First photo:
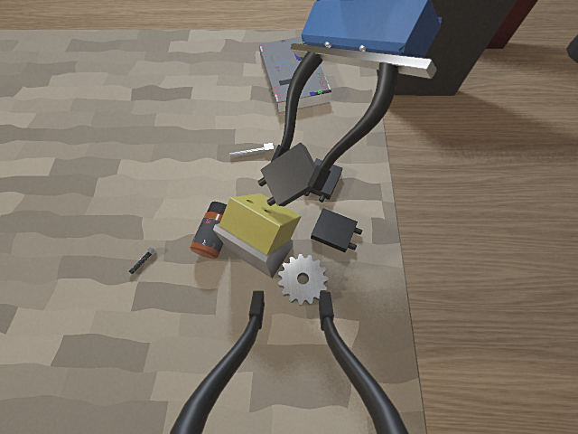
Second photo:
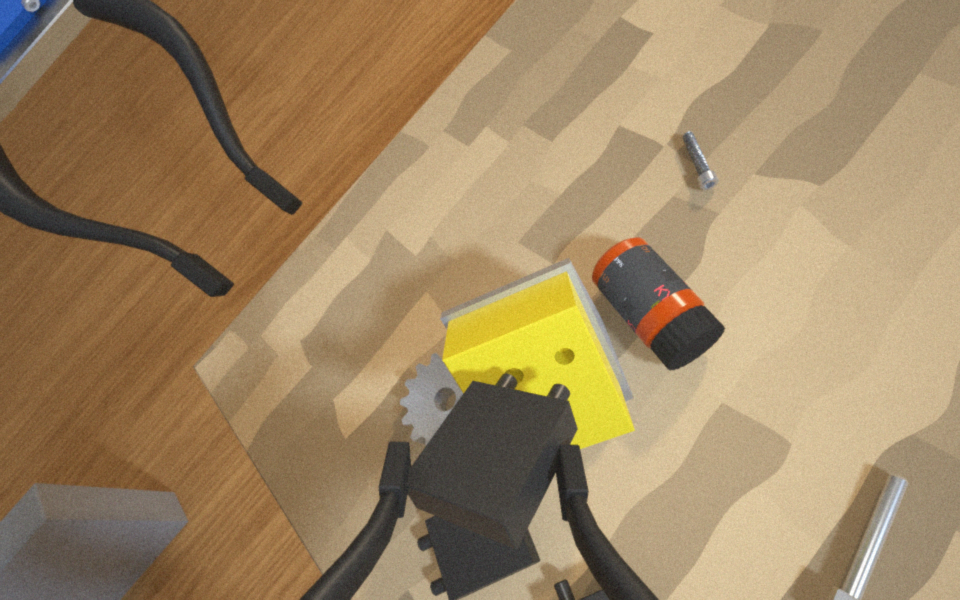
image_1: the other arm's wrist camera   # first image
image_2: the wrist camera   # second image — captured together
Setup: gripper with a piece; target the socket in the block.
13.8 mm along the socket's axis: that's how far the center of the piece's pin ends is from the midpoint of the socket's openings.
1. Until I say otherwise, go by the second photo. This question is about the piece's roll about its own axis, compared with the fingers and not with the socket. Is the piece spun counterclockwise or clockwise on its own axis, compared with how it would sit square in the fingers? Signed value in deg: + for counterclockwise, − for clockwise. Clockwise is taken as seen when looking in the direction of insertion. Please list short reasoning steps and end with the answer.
Across its tip, its midline runs from (502,377) to (570,390)
Square in the fingers, that would run from (501,368) to (571,400)
So it's rolled about 21° counterclockwise
=> +21
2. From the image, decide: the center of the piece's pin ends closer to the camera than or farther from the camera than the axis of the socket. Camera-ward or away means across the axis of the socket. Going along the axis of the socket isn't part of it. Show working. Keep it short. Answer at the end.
The second photo: tip at (535,383), socket at (539,366)
The first photo: tip at (264,193), socket at (258,206)
Let g be the gap along the axis, d the offset away from the second photo's camera, and s the offset to the right in the second photo
s ≈ -1.9 mm
In the second photo it looks 5.7 mm out along the axis: 0.57 g + 0.82 d + 0.01 s = 5.7
In the first photo it looks 12.3 mm out along the axis: 0.96 g + 0.22 d + 0.18 s = 12.3
Solving: g = 13.8 mm, d = -2.6 mm
=> Closer
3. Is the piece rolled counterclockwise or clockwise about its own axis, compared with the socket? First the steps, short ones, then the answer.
Across its tip, its midline runs from (502,377) to (570,390)
Matched to the socket, that would run from (505,382) to (568,385)
So it's rolled about 11° clockwise
=> Clockwise
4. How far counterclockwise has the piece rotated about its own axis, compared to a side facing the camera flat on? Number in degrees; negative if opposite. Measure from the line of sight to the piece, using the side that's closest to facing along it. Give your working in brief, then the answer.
Across its tip, its midline runs from (502,377) to (570,390)
Square to the camera, that would run from (502,363) to (569,405)
So it's rolled about 35° counterclockwise
=> +35
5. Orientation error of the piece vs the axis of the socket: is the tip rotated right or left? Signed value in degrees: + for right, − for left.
+30
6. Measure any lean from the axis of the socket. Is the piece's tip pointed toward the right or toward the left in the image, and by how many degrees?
Toward the right, 30°
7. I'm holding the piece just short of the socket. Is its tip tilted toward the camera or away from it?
Toward the camera.
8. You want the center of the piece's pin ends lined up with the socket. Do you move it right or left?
Right
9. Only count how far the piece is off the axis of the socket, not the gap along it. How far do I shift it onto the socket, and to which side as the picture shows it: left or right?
1.9 mm to the right
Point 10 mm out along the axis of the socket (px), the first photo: (263,196)
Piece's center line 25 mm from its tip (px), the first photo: (287,178)
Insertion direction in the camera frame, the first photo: [-0.41, 0.87, 0.28]
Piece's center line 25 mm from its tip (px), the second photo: (499,442)
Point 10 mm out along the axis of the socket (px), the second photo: (541,383)
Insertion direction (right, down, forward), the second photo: [0.03, -0.46, 0.89]
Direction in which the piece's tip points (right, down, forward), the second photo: [0.50, -0.62, 0.61]
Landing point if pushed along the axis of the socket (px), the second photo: (532,360)
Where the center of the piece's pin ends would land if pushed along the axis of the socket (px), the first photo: (258,207)
